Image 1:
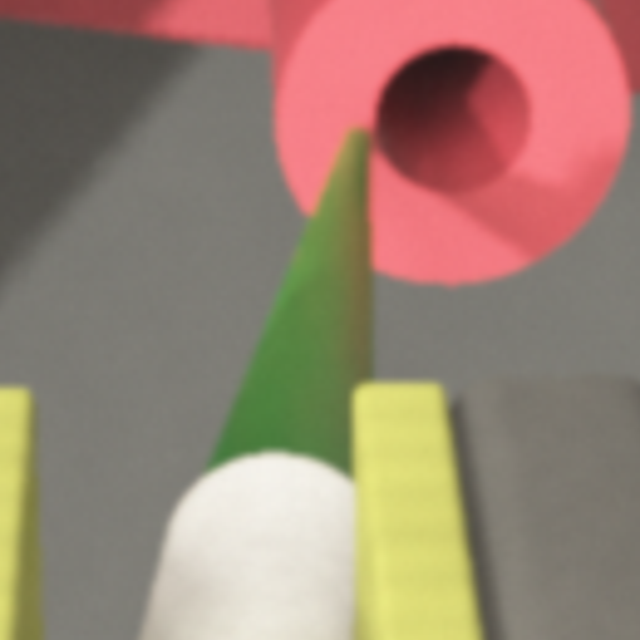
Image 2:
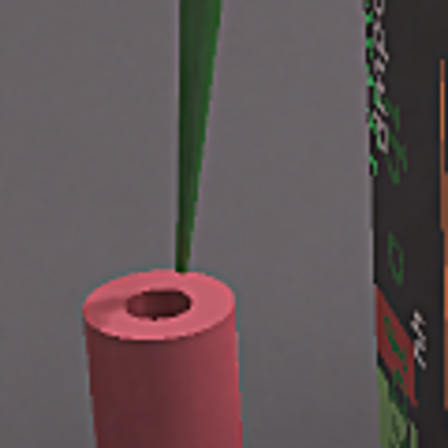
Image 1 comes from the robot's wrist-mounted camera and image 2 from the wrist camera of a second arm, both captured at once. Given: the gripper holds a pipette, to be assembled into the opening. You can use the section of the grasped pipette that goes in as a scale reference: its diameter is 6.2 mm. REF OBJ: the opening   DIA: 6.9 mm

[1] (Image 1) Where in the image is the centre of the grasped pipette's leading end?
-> (357, 139)

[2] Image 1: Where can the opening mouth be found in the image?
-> (452, 119)

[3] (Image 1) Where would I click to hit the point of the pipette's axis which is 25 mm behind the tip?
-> (323, 315)

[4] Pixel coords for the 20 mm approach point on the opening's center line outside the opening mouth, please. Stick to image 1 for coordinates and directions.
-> (485, 297)

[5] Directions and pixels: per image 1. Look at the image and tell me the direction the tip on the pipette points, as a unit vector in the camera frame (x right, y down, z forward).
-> [0.08, -0.39, 0.92]

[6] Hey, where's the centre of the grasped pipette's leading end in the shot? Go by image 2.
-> (181, 271)

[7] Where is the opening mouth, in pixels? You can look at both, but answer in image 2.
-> (158, 304)

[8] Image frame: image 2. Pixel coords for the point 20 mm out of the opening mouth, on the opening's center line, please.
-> (143, 120)

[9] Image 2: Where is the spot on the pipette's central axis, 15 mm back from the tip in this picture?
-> (191, 133)

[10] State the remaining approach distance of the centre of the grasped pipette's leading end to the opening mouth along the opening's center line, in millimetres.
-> 2 mm

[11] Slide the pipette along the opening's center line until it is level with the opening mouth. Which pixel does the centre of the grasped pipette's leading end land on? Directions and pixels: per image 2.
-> (183, 287)

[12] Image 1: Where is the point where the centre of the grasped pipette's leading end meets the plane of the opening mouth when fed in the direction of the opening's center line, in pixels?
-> (355, 125)

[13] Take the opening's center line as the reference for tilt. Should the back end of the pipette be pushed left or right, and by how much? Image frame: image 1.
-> Right, 4°

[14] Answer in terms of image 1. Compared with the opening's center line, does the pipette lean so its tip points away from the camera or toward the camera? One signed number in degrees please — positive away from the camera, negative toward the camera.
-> 6
